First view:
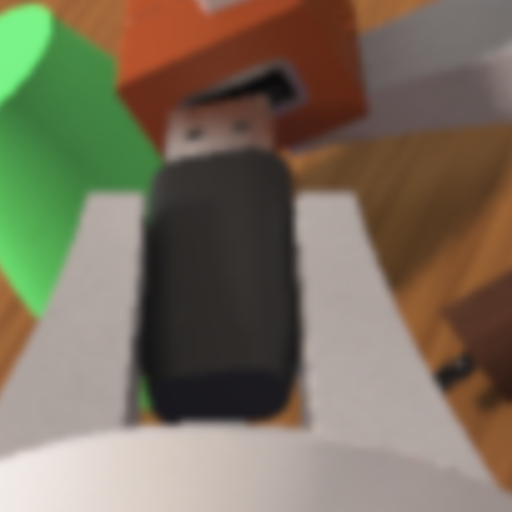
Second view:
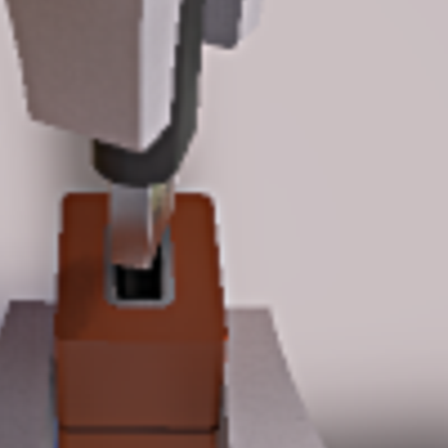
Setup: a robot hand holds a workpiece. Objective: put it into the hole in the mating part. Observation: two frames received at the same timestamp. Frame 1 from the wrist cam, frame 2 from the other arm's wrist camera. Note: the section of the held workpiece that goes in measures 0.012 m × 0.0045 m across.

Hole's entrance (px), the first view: (242, 102)
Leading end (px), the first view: (221, 116)
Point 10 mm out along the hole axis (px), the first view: (243, 154)
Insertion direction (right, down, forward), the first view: [0.04, -0.64, 0.77]
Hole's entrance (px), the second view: (138, 261)
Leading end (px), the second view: (142, 235)
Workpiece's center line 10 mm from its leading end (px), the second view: (144, 161)
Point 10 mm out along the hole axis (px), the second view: (141, 189)
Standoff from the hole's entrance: 2 mm
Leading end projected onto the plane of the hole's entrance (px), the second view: (142, 247)
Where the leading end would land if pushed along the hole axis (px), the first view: (222, 107)

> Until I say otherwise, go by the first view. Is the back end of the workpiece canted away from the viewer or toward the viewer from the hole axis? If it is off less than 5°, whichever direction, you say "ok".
ok

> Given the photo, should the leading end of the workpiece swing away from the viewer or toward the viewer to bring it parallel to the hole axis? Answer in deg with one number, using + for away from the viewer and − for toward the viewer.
0

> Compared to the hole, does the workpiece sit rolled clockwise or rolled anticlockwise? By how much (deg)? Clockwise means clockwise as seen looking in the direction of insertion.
Clockwise, 17°

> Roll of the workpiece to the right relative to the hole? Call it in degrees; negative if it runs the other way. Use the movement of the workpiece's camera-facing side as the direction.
17

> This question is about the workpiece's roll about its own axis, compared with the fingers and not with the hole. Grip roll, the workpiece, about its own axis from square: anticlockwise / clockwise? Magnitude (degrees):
Anticlockwise, 12°

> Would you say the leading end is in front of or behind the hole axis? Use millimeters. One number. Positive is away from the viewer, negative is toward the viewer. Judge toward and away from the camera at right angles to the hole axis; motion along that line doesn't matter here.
1
